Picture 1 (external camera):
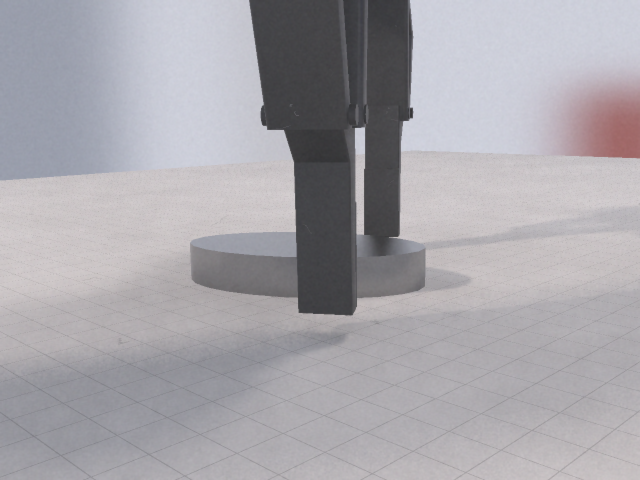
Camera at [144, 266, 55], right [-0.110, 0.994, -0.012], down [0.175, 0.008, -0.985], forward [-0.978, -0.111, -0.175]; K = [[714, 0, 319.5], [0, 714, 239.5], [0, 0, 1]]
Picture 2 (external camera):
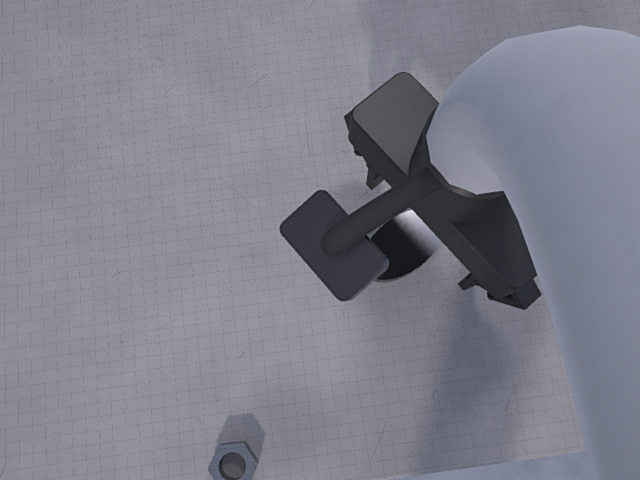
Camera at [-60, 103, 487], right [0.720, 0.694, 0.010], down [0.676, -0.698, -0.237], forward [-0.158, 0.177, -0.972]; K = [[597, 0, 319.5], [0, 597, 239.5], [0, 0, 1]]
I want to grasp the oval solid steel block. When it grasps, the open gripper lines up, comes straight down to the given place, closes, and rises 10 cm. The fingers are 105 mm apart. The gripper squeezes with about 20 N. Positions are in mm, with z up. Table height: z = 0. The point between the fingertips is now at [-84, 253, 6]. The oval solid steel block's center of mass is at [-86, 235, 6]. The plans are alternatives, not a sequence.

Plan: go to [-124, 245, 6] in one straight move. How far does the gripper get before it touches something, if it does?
About 32 mm

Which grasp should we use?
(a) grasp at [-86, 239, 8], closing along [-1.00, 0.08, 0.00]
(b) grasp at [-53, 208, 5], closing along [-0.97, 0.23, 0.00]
(a)

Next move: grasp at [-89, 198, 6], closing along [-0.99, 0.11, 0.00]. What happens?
It slips out as the fingers close.

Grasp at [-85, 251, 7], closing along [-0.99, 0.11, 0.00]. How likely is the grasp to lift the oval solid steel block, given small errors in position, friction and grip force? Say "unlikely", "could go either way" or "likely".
likely

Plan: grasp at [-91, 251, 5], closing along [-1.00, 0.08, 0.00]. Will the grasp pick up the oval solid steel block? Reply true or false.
true

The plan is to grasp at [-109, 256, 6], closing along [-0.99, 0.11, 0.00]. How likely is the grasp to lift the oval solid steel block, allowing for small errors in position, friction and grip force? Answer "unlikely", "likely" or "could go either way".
could go either way

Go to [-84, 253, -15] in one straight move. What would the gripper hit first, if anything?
The table

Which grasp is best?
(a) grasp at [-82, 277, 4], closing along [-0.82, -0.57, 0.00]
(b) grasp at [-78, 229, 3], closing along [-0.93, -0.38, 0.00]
(b)

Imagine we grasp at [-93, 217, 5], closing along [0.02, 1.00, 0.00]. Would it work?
No.

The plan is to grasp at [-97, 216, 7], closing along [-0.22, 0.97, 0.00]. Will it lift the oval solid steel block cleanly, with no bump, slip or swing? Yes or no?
No
